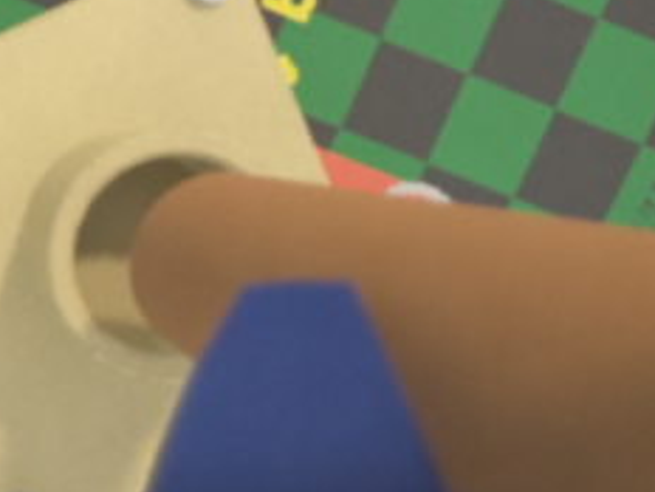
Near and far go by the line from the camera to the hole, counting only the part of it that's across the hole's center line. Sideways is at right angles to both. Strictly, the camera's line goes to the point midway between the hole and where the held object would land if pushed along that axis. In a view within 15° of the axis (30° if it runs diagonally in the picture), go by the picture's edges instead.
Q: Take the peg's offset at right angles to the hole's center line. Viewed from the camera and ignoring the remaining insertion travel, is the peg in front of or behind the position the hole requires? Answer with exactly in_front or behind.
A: behind
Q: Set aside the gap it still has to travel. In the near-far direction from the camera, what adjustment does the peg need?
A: Move it nearer the camera.
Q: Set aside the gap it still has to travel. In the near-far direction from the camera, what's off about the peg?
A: It's too far from the camera.
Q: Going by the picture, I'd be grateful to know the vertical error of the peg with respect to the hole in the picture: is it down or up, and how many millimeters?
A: Up, 1 mm
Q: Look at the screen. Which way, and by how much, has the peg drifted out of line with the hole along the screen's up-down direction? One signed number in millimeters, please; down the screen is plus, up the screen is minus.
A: -1 mm
